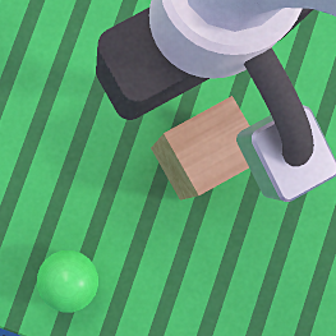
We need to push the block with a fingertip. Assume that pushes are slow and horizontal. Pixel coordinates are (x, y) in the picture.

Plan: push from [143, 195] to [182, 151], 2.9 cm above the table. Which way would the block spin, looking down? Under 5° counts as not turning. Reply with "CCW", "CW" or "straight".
CW
